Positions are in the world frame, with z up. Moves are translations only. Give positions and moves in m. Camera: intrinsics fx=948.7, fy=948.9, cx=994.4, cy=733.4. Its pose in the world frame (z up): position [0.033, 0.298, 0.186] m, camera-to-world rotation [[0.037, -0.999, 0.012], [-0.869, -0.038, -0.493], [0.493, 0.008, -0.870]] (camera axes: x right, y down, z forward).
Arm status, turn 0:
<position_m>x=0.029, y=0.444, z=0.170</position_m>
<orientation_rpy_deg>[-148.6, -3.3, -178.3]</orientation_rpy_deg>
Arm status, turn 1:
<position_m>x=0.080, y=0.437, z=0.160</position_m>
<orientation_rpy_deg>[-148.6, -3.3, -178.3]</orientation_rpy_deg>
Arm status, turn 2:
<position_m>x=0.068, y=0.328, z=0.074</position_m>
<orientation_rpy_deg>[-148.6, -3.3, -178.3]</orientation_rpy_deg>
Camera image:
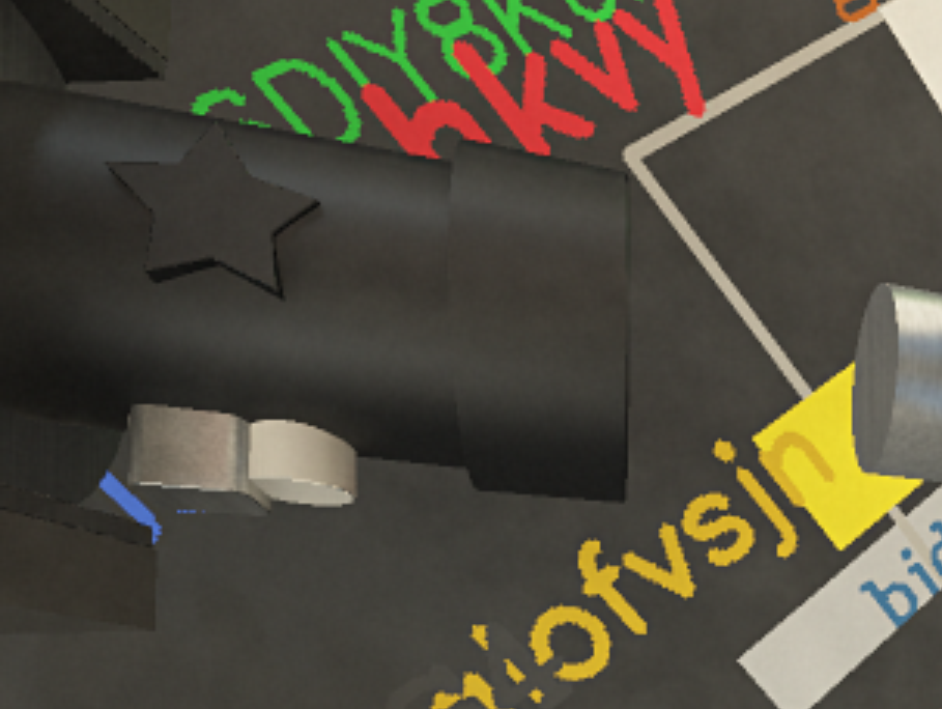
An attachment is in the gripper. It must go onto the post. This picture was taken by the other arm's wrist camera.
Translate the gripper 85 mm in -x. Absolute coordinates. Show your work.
Now at x=0.068, y=0.328, z=0.074
Move by x=-0.085, y=0.000, z=0.000
x: 0.068 - 0.085 = -0.017
y: 0.328 + 0.000 = 0.328
z: 0.074 + 0.000 = 0.074
=> x=-0.017, y=0.328, z=0.074

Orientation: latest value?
[-148.6, -3.3, -178.3]

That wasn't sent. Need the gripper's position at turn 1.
x=0.080, y=0.437, z=0.160
